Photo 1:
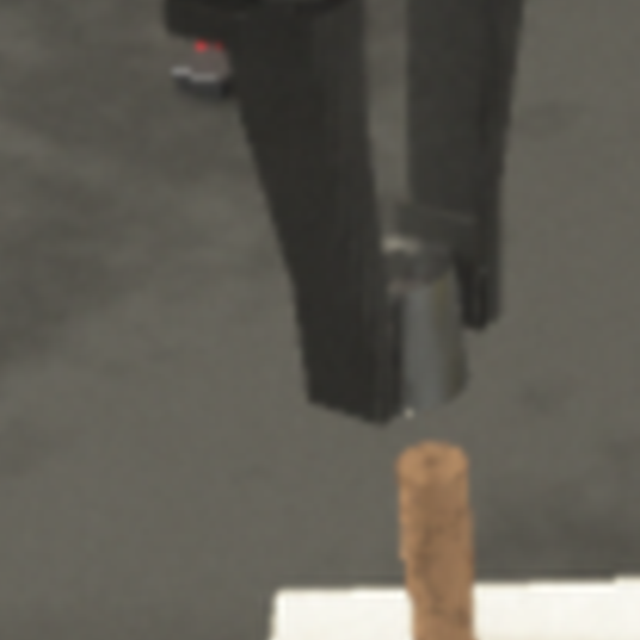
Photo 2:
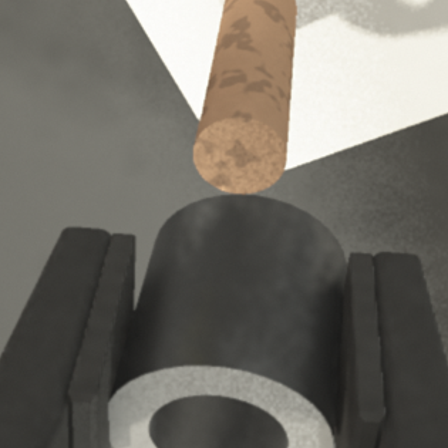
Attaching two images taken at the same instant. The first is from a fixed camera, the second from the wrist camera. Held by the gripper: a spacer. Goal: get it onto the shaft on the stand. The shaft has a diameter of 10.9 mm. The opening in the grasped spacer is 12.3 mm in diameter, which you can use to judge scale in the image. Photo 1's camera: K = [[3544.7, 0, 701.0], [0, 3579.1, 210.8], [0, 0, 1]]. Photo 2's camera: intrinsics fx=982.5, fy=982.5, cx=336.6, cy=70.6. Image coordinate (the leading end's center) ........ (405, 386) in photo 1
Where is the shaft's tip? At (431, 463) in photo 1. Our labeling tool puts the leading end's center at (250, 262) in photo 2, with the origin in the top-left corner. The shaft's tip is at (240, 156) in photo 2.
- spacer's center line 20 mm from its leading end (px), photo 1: (388, 269)
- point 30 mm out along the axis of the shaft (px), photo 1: (419, 300)
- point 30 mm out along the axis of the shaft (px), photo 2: (213, 354)
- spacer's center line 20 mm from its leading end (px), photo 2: (218, 434)
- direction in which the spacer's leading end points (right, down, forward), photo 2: [0.07, -0.60, 0.80]
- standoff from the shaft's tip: 1.53 cm
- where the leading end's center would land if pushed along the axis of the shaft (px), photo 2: (259, 173)
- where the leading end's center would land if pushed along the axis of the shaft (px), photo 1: (411, 468)
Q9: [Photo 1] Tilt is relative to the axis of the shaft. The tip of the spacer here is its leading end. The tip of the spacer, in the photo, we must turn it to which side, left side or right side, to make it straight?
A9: left
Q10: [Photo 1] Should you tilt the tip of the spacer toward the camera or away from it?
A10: away
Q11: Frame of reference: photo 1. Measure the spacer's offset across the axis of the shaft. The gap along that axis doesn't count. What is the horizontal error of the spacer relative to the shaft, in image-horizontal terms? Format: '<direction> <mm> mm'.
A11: left 3.1 mm
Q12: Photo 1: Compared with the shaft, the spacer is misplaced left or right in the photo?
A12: Left
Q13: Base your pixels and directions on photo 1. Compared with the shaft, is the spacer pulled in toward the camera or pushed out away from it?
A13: Pulled in
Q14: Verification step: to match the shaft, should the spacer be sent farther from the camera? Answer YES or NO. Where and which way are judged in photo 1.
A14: YES
